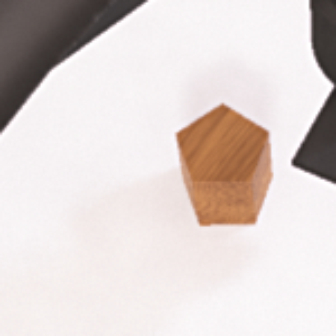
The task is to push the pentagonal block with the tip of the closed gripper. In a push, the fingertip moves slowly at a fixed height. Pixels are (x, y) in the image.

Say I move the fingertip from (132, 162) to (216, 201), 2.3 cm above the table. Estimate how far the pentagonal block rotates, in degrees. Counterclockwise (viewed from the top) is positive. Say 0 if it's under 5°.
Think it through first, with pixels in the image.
In the image, it goes mostly right.
The center of mass is at (225, 168).
The push's line passes below the center of mass.
Pushing right, below the center of mass, turns it counterclockwise.
Answer: 33
